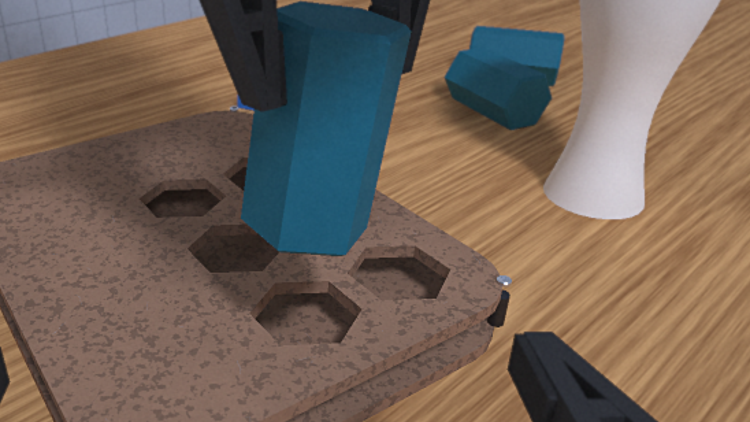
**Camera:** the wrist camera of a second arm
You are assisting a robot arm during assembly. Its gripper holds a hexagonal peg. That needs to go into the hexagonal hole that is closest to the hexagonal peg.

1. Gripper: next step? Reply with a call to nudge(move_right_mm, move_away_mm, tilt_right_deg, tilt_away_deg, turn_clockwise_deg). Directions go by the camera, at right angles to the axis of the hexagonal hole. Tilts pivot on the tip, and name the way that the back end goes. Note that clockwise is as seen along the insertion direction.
nudge(1.0, 9.1, -8, -3, 2)
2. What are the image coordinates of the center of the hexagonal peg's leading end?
(303, 227)
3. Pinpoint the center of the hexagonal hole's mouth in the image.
(305, 311)
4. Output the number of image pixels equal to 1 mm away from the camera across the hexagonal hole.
2.3
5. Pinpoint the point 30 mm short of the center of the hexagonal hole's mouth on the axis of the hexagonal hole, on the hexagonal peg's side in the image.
(308, 218)
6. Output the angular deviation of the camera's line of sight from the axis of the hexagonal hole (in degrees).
51°
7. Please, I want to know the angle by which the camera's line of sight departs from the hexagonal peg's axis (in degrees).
61°
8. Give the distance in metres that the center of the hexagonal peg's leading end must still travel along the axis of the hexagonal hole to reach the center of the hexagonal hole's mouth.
0.033 m
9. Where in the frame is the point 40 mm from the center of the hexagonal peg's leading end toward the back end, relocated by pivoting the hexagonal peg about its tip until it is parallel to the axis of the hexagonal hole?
(306, 64)
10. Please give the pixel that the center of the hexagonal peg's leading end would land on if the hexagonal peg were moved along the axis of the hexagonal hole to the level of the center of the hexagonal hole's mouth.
(301, 332)
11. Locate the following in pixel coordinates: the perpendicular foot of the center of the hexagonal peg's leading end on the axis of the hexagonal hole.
(308, 208)
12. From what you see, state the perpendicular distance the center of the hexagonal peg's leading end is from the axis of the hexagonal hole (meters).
0.009 m
